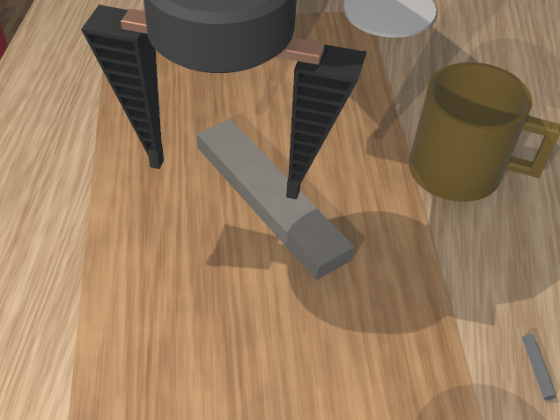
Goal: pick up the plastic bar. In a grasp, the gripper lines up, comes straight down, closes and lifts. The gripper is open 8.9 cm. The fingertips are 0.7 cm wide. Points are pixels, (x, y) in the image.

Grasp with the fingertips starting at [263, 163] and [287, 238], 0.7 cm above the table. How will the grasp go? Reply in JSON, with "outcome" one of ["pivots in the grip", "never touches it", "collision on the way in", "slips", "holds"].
{"outcome": "collision on the way in"}
